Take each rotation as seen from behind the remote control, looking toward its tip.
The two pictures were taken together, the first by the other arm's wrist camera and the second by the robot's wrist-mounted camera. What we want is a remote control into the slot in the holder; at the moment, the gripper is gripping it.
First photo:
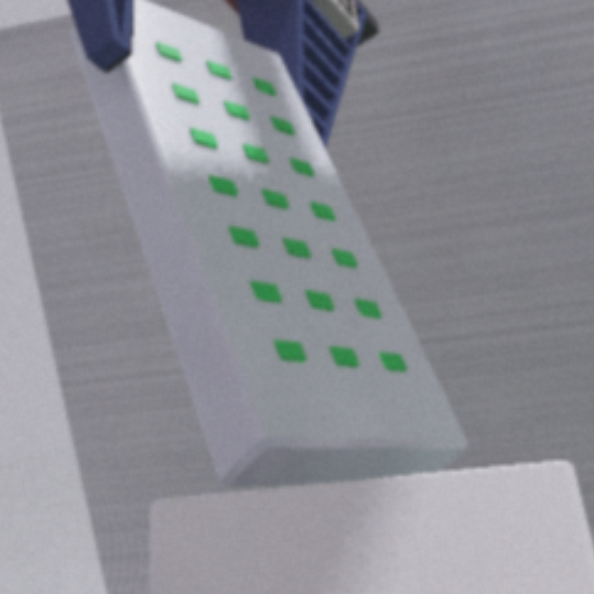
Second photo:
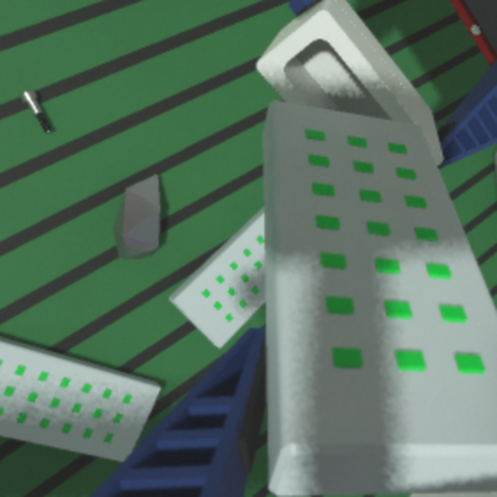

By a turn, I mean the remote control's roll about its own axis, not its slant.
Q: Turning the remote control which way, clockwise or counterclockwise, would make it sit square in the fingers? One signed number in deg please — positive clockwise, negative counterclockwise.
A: -19
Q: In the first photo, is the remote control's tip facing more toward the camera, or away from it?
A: toward
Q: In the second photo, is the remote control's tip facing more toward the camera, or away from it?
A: away
